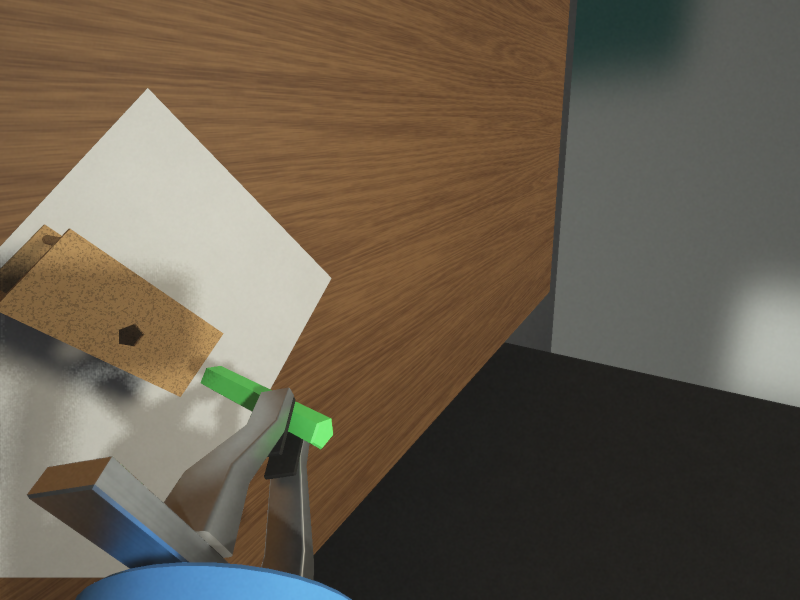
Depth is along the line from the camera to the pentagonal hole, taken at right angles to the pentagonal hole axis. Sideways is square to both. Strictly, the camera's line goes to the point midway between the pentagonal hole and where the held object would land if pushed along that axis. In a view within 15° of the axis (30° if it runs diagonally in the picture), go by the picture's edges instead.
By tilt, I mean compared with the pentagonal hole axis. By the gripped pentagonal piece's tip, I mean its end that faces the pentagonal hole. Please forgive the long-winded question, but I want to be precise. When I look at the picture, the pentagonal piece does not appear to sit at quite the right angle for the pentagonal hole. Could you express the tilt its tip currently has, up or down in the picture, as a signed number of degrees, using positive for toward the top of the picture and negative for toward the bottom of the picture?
+1.8°
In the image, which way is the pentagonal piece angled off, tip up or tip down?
Tip up
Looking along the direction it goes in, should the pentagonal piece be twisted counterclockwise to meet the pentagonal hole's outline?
Yes.
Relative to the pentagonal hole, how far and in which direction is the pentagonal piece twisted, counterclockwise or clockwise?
It's twisted 19.6° clockwise.
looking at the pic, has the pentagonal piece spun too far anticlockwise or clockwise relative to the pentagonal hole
clockwise
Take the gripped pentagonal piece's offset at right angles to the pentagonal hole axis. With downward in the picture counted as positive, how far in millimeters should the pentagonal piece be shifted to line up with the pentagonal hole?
-2 mm
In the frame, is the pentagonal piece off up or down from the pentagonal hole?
down
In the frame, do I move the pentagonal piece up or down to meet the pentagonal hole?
up
